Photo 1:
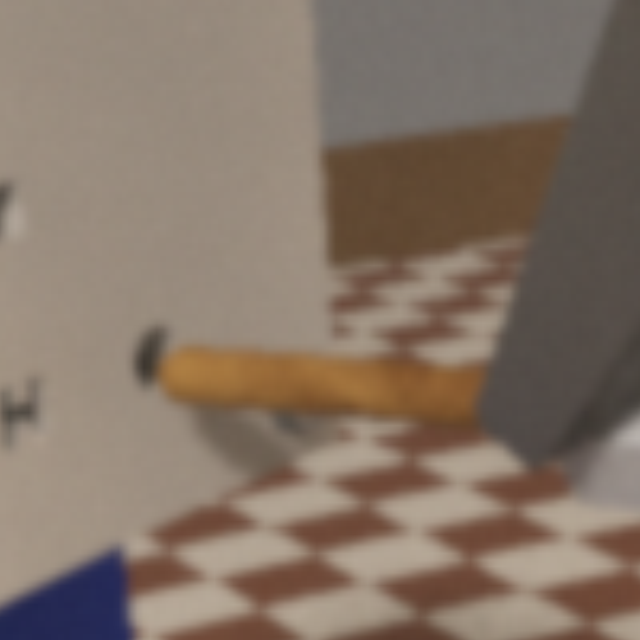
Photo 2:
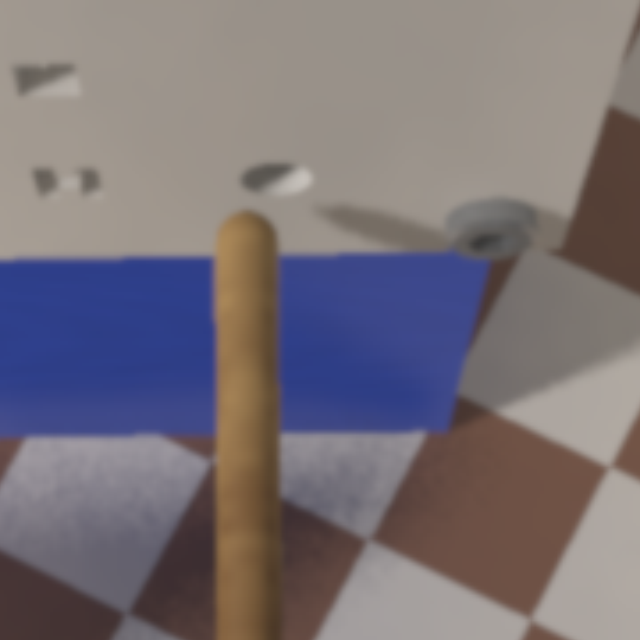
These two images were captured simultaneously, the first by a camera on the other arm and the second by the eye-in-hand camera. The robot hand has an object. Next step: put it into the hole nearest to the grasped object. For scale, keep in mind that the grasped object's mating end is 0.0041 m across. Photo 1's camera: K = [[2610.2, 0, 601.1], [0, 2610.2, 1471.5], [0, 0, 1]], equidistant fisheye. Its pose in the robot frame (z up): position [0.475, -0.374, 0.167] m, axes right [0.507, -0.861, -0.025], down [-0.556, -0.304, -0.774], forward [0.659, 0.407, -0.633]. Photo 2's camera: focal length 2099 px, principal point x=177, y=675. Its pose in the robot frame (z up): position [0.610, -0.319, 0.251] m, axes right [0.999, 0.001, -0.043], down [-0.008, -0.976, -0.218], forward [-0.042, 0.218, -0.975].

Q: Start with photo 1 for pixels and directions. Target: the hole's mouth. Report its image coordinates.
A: x=156, y=359

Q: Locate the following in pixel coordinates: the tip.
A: x=165, y=374

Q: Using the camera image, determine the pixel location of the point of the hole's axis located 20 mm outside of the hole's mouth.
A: x=395, y=383

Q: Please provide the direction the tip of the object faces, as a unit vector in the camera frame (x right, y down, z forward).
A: [-0.86, -0.28, 0.42]

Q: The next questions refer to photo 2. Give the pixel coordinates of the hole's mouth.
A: x=275, y=179

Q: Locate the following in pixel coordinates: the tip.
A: x=246, y=214

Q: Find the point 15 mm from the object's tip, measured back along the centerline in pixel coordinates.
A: x=248, y=427

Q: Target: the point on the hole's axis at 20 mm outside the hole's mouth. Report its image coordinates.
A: x=278, y=467

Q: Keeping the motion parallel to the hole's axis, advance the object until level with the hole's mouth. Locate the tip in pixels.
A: x=246, y=182

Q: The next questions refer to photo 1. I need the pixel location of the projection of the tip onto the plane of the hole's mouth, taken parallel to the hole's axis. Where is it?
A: x=139, y=371

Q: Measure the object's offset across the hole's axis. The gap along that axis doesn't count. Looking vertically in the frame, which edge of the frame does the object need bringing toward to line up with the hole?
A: The top edge
